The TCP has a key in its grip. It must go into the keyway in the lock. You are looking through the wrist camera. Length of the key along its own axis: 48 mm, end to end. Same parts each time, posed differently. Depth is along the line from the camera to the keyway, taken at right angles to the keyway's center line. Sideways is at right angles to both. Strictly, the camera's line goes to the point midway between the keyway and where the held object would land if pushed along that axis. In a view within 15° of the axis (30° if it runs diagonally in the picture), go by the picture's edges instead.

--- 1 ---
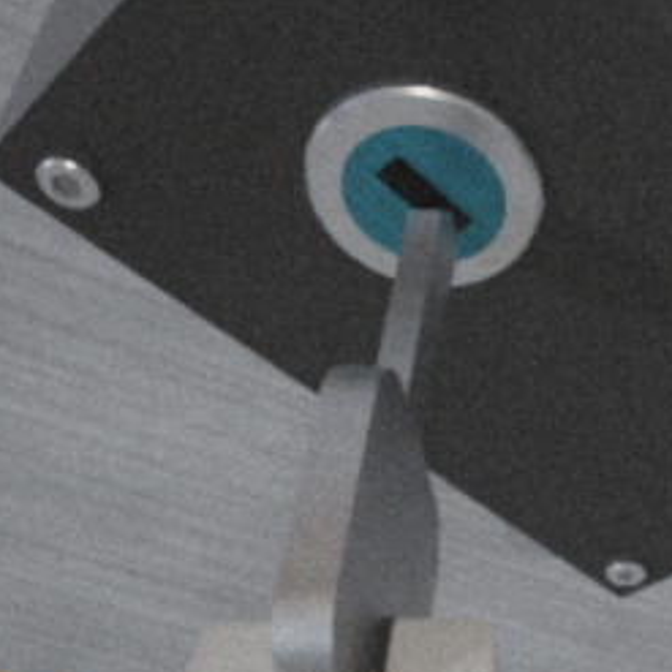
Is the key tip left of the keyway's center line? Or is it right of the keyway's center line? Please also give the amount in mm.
1.4 mm right

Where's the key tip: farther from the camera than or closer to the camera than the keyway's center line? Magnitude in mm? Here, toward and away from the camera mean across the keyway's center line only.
1.2 mm farther

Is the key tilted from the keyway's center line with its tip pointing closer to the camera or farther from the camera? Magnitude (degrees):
5° closer

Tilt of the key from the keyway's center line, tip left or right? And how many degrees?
2° right

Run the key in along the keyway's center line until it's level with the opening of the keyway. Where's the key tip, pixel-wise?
(439, 212)

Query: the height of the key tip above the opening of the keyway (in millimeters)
1.2

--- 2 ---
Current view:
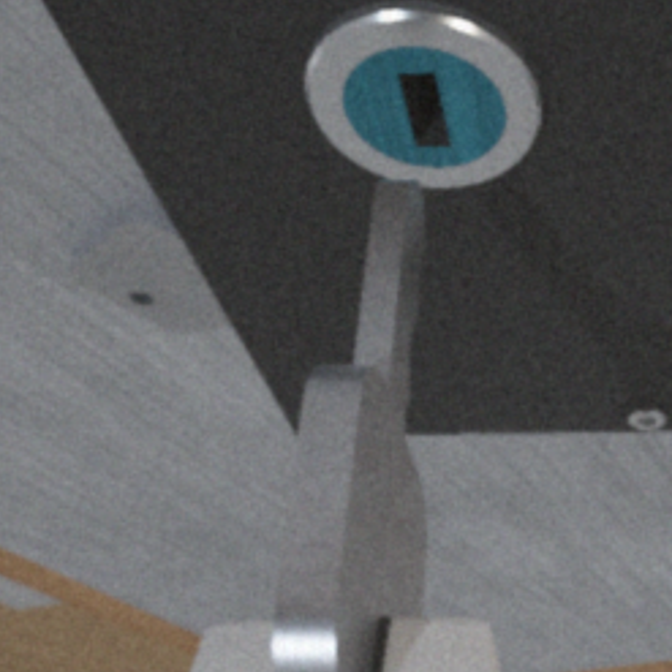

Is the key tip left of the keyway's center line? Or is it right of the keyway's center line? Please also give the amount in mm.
1.3 mm left

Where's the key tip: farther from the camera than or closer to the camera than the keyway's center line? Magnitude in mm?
0.7 mm closer

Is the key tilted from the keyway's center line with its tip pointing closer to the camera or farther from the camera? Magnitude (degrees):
3° farther

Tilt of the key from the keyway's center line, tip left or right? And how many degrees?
2° right

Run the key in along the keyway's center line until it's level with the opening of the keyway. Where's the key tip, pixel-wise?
(410, 103)

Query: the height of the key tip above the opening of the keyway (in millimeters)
9.1

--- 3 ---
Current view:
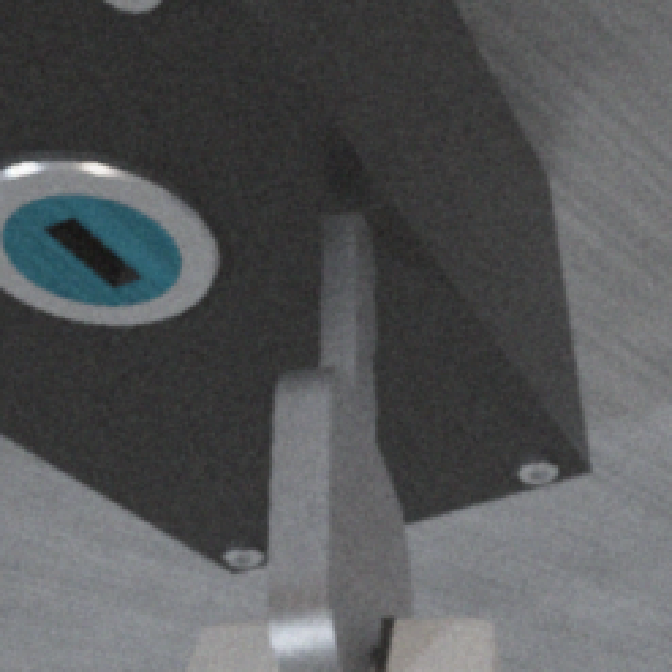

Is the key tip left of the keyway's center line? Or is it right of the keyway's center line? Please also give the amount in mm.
21.1 mm right

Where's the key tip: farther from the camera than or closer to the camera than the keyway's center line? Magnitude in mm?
7.0 mm closer

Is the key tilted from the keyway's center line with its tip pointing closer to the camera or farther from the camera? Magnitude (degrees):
5° farther

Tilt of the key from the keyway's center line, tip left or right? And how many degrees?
4° right

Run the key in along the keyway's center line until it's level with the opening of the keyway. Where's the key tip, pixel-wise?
(351, 221)

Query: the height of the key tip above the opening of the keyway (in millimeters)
0.5

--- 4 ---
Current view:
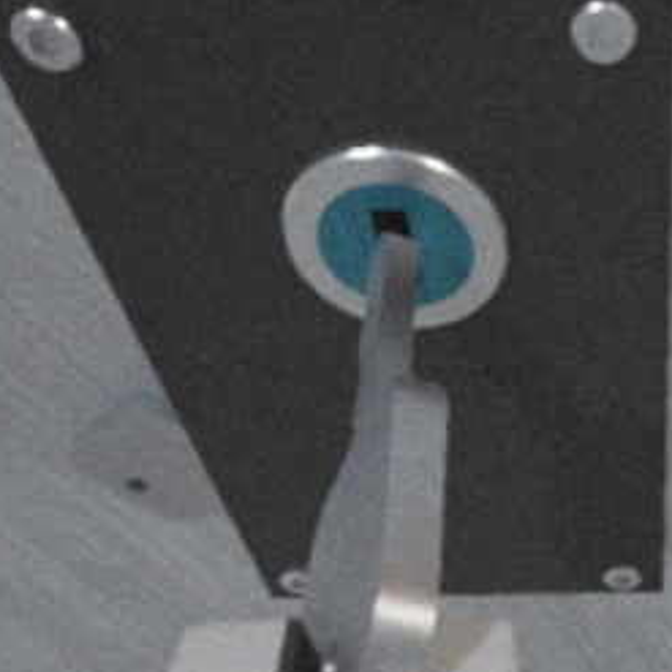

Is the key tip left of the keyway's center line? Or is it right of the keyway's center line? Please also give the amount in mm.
0.4 mm left

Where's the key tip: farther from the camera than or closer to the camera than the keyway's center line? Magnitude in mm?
1.3 mm closer

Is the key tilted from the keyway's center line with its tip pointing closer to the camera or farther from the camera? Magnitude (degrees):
1° farther

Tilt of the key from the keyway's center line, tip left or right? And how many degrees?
2° left

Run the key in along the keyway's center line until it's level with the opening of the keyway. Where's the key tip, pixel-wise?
(393, 236)

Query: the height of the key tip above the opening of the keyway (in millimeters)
1.6

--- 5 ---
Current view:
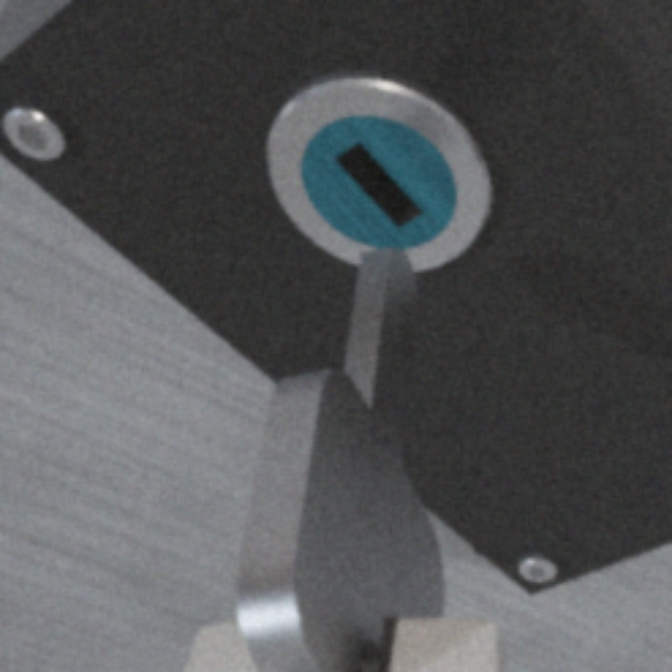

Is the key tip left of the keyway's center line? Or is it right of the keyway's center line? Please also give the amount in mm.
2.9 mm right

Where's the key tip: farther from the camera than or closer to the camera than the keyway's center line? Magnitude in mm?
2.1 mm farther

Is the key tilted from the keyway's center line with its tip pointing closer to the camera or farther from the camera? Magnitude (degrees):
2° farther

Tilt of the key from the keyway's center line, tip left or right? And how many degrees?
3° left

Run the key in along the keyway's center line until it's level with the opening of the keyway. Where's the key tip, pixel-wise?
(406, 213)

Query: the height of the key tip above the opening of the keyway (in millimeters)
7.3

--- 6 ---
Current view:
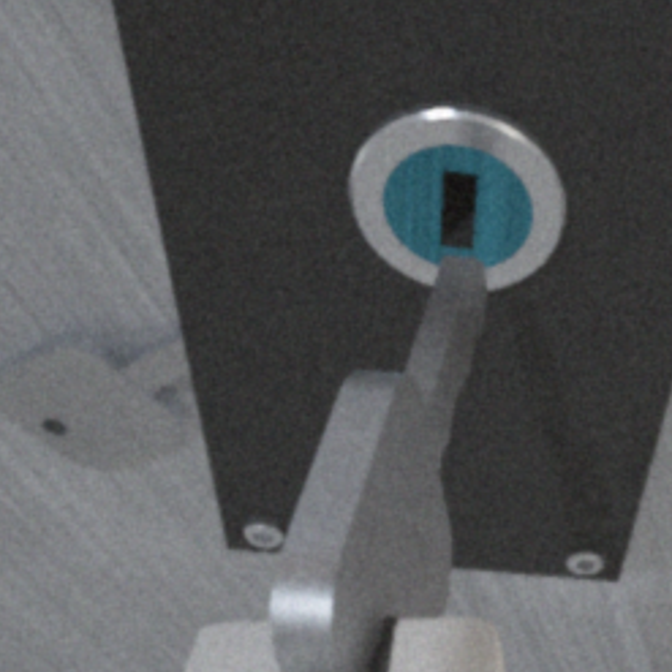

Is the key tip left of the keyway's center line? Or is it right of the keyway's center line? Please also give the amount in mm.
1.6 mm right

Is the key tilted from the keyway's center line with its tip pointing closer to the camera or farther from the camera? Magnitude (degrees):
2° farther

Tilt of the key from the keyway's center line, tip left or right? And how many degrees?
8° right

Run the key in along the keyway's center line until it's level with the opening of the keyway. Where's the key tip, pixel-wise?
(475, 213)

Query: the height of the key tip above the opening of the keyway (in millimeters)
8.3

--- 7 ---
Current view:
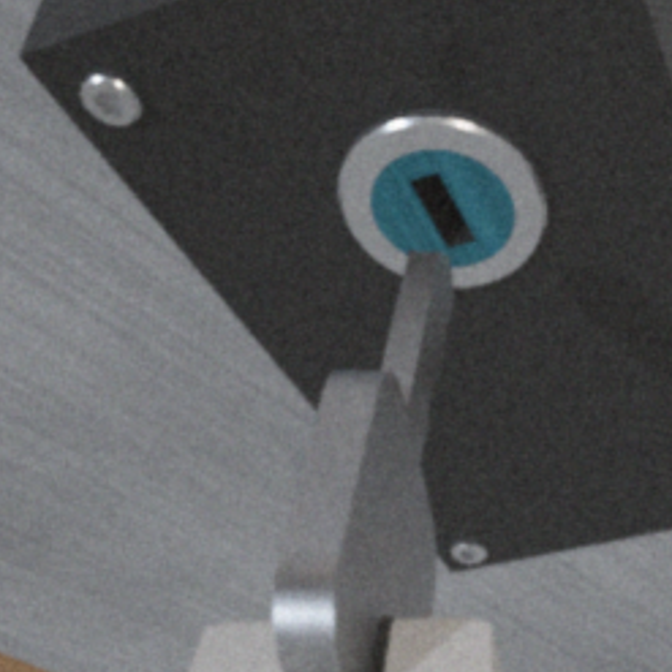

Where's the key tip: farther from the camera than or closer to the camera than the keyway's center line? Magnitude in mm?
3.5 mm closer

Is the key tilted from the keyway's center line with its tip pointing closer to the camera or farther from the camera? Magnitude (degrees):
3° farther

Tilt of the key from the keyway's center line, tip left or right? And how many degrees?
4° right

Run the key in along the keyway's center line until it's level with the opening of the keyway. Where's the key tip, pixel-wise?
(445, 181)

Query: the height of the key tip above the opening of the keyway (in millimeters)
11.7

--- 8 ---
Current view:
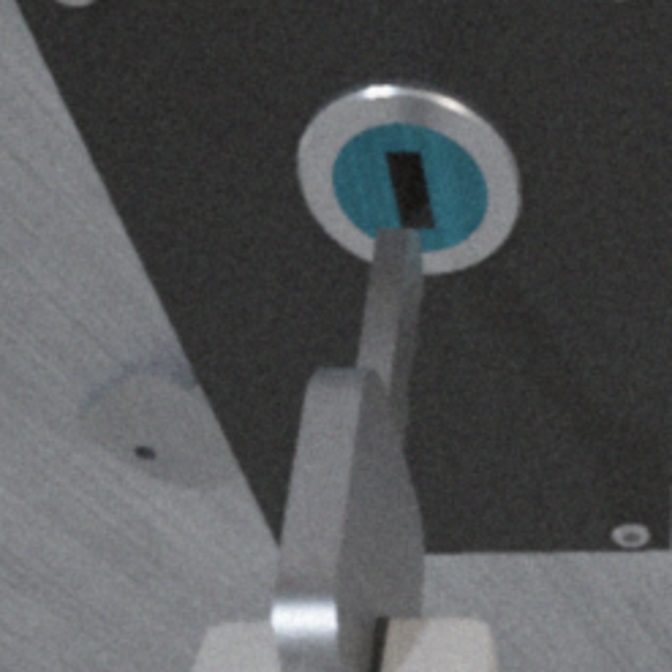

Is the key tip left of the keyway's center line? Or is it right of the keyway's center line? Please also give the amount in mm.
0.0 mm

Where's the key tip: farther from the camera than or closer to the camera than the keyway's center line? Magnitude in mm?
0.0 mm

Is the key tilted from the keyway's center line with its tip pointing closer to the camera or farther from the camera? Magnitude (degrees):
0°

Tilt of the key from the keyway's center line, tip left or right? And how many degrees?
0°

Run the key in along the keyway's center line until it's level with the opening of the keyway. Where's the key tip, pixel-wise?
(410, 191)

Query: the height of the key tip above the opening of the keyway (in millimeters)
6.7
